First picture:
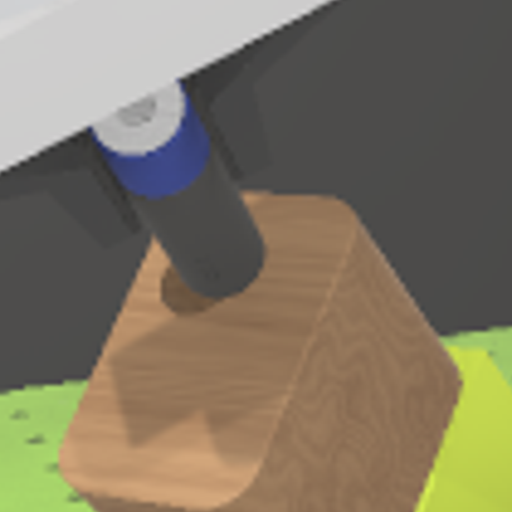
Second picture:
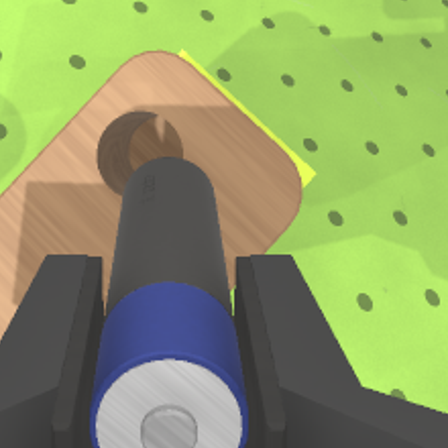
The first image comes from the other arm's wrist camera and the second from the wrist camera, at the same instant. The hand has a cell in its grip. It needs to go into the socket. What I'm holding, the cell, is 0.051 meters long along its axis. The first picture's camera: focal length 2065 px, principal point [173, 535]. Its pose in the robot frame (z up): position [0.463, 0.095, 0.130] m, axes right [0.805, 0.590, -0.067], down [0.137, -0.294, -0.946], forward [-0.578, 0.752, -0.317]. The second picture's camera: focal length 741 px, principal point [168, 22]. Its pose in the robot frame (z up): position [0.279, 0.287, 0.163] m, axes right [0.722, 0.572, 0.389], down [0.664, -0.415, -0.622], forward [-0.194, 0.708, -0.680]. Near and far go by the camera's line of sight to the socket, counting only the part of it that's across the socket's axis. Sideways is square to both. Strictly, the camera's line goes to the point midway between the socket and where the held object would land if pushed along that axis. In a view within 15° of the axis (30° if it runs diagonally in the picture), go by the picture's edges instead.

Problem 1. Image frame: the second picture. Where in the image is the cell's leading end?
[168, 200]
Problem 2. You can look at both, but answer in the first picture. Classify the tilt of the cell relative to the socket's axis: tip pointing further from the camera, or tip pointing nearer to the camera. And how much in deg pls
further, 19.2 degrees
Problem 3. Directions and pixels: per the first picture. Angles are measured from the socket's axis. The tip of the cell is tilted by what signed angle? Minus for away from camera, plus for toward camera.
-19.2°
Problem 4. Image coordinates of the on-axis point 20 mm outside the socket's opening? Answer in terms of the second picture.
[116, 158]
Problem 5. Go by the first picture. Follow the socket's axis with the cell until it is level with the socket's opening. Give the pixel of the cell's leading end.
[242, 284]
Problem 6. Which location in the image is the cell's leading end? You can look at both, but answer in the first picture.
[221, 257]
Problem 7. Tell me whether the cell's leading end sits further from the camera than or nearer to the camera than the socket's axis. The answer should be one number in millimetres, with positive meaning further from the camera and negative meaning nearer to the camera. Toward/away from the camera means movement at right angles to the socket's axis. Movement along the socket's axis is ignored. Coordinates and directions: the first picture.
-7.5
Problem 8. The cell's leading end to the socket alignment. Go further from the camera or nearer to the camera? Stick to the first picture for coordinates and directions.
further
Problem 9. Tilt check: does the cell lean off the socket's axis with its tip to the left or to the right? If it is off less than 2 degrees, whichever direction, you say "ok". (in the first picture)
left
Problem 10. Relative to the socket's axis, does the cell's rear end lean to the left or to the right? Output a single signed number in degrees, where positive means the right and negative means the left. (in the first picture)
3.6
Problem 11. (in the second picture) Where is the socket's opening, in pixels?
[139, 155]
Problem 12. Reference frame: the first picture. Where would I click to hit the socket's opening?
[199, 276]
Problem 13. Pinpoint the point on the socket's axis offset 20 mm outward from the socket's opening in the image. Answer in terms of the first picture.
[141, 204]
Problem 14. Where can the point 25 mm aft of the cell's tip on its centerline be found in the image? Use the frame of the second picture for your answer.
[168, 282]
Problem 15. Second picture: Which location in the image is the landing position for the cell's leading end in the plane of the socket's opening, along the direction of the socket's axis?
[174, 196]
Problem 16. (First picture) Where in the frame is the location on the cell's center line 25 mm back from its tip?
[182, 189]
